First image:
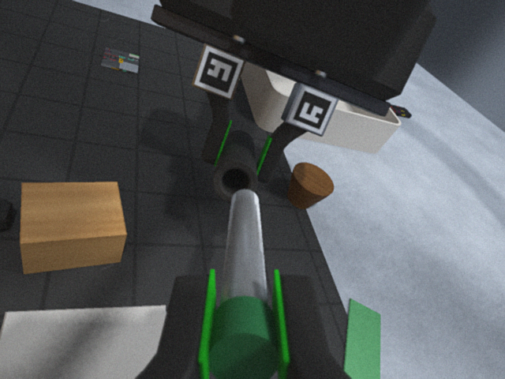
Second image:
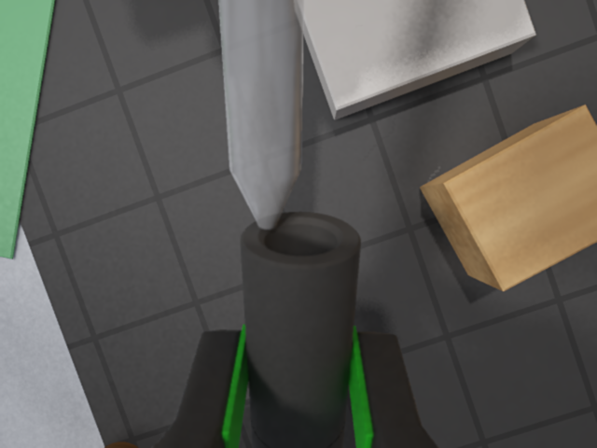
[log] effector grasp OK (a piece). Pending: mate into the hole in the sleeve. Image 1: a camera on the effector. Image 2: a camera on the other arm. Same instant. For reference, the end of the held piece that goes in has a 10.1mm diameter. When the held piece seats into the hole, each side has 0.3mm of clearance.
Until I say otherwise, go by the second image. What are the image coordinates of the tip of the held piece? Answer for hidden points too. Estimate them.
(267, 225)
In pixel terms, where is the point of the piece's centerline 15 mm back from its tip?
(264, 125)
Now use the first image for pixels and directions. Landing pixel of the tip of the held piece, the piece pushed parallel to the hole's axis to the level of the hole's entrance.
(245, 193)
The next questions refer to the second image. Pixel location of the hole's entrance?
(300, 234)
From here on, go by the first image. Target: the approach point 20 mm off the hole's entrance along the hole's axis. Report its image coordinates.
(233, 202)
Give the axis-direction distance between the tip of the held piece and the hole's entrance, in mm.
0.1 mm
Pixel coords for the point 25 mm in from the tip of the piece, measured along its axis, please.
(244, 221)
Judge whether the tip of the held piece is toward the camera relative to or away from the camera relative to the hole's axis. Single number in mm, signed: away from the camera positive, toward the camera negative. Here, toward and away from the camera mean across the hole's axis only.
4.1
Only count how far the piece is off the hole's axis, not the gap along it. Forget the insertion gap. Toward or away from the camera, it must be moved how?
Toward the camera
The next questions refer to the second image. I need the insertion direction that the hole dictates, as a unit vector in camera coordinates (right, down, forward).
[-0.01, 0.90, 0.43]
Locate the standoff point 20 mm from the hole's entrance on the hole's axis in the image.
(302, 90)
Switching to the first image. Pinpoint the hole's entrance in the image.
(235, 182)
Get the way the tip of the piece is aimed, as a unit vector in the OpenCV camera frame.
[-0.02, -0.35, 0.94]
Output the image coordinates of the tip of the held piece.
(245, 193)
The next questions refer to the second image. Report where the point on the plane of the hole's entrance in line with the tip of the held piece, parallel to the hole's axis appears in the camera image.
(267, 226)
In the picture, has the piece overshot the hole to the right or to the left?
It has overshot to the left.
